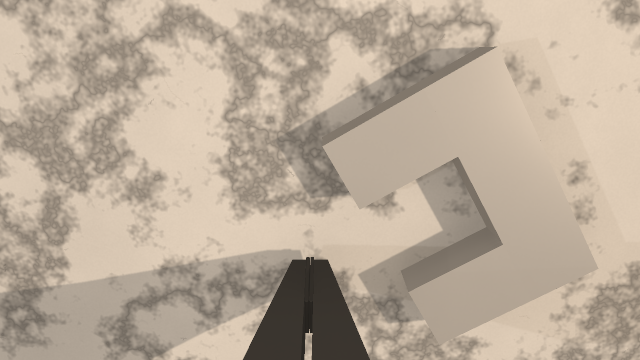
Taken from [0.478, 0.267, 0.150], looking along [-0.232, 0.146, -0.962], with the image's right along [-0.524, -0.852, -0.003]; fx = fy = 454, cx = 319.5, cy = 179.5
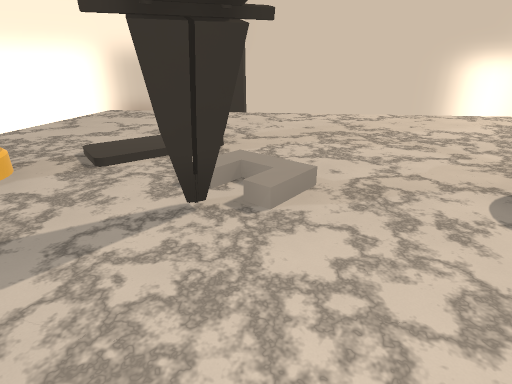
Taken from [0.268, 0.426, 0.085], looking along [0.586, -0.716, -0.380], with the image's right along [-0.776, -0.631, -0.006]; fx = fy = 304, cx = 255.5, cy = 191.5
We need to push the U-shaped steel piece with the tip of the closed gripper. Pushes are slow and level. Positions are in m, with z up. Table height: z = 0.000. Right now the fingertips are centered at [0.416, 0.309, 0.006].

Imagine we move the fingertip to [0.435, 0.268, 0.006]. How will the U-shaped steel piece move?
It slides, and turns clockwise by about 20° (seen from above).

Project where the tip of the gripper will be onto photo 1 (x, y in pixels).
[387, 167]

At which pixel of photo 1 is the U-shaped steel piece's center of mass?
[469, 196]

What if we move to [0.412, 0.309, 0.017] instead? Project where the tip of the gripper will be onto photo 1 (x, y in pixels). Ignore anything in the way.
[315, 297]

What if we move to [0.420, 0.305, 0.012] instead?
[313, 266]
